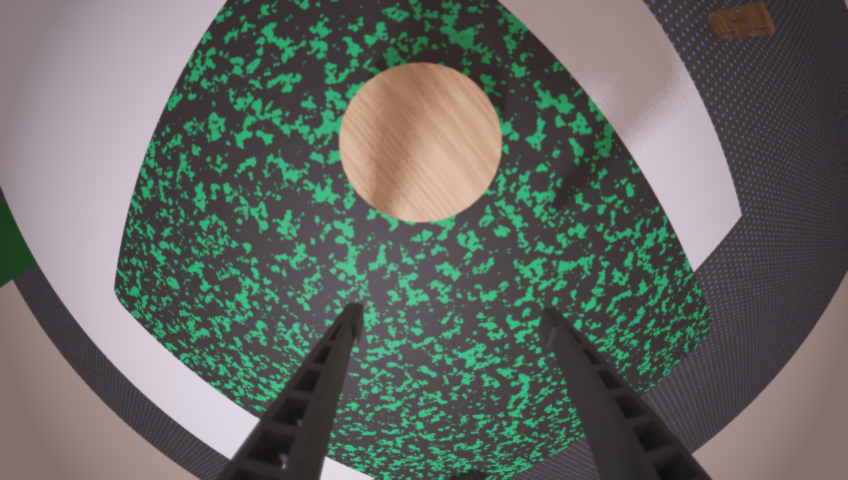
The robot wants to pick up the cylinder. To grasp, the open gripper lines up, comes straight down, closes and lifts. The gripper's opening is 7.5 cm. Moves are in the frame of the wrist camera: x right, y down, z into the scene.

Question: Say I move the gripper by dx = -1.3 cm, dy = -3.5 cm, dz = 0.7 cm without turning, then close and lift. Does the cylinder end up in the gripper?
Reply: No.

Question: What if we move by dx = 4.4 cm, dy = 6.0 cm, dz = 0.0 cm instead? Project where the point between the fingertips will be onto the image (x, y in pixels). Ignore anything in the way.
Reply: [541, 429]

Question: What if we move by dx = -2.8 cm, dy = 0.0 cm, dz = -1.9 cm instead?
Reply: [381, 330]

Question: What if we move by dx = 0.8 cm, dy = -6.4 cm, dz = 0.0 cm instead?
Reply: [473, 163]
